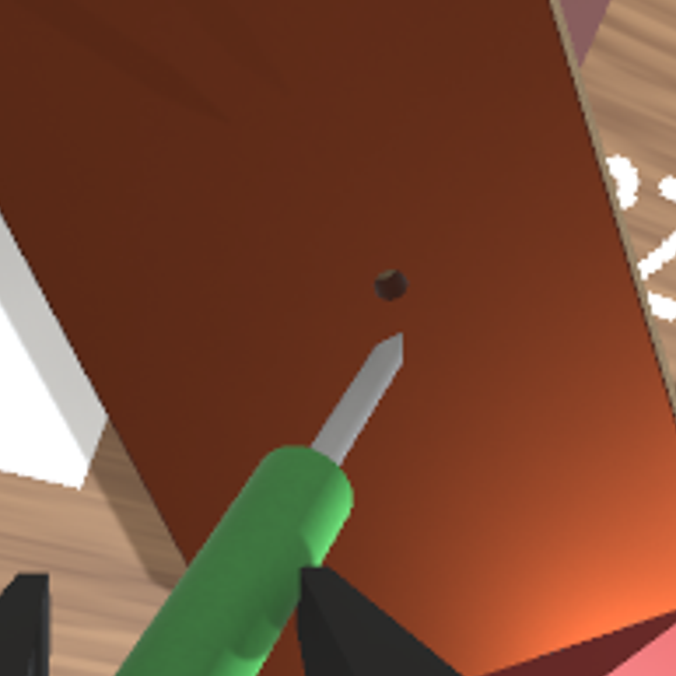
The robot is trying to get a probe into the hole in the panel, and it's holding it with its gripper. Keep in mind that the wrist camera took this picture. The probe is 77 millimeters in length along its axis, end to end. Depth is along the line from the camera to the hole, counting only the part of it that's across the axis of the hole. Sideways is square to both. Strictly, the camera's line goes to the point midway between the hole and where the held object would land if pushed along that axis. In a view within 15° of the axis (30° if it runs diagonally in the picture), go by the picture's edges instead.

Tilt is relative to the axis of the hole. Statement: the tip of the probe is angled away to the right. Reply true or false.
true

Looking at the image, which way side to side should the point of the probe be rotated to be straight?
Left

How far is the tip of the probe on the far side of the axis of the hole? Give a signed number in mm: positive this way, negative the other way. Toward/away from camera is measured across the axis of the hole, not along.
-2.4

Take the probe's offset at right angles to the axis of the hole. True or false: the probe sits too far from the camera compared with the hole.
False

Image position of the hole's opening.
[390, 285]

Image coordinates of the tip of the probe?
[400, 335]

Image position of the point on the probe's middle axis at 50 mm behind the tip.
[201, 651]

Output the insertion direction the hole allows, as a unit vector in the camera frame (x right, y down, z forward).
[-0.02, -0.50, 0.87]

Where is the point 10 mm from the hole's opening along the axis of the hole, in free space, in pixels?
[407, 327]

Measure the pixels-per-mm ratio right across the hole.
9.5

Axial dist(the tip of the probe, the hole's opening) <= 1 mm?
No

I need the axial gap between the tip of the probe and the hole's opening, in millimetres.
15.1 mm

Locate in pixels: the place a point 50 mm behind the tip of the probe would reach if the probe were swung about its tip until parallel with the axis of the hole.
[529, 672]

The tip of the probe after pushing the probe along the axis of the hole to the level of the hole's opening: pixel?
[376, 269]
